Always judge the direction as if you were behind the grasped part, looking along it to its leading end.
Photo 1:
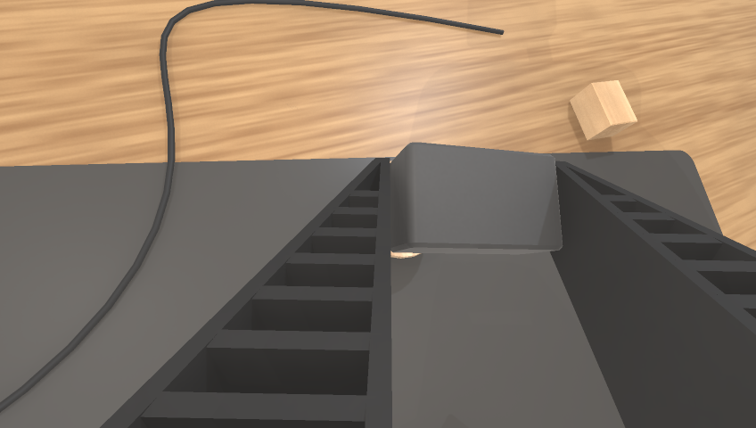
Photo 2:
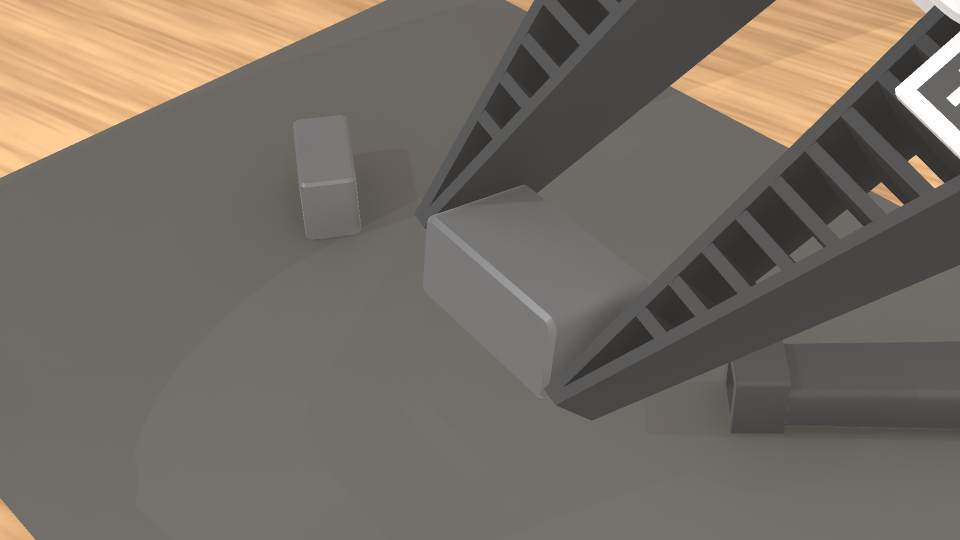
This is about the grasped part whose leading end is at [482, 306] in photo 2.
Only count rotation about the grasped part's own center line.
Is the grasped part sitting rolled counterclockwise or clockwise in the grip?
Clockwise
